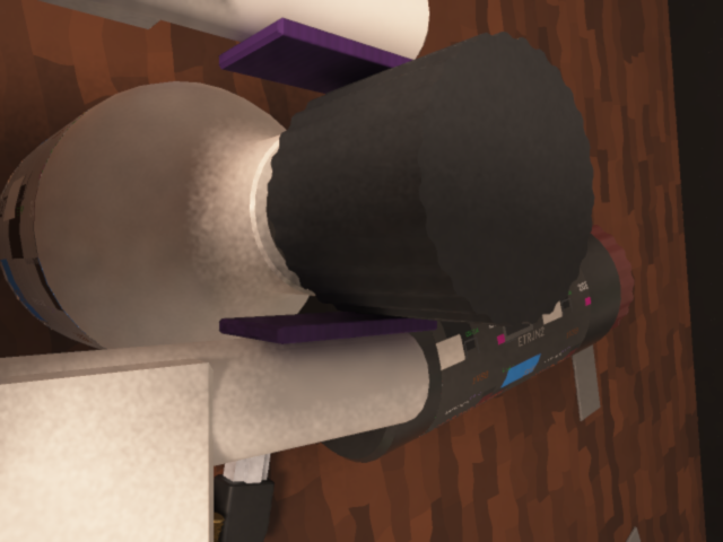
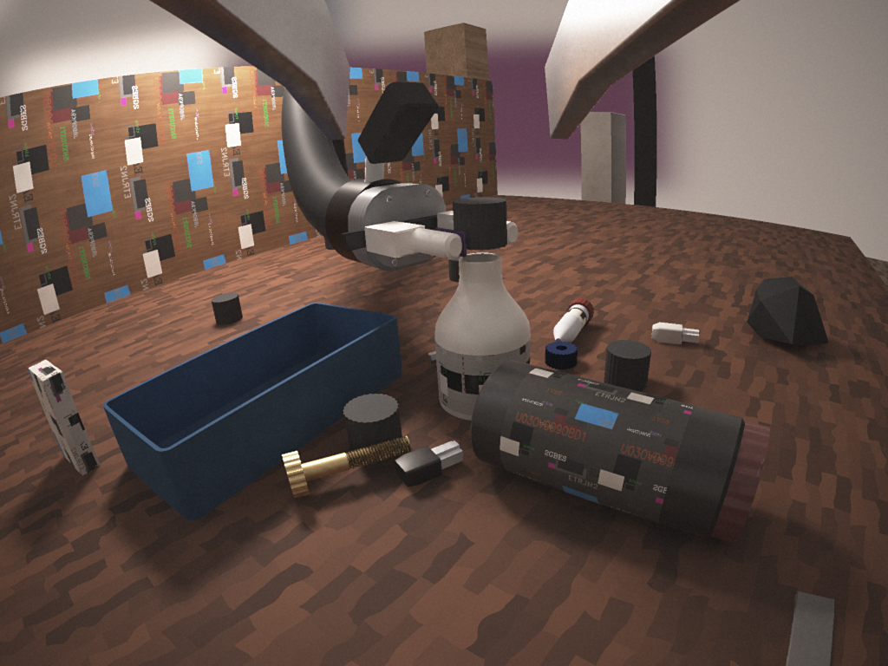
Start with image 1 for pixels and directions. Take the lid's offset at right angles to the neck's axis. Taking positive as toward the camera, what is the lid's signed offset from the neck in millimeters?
-0.6 mm
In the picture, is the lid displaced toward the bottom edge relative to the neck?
No
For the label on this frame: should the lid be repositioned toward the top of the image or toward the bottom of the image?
Bottom
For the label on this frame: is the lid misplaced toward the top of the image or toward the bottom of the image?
Top
